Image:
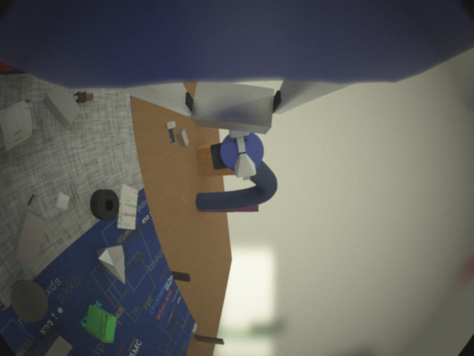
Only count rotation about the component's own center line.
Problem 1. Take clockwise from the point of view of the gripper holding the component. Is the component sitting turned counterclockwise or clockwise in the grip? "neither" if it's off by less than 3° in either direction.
Clockwise

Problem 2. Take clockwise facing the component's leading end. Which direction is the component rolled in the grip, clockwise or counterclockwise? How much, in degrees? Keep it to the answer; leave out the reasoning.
Counterclockwise, 8°

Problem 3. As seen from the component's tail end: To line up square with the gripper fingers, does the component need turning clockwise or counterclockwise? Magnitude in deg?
Counterclockwise, 8°

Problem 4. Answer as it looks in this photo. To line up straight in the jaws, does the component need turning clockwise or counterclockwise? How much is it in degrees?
Counterclockwise, 8°
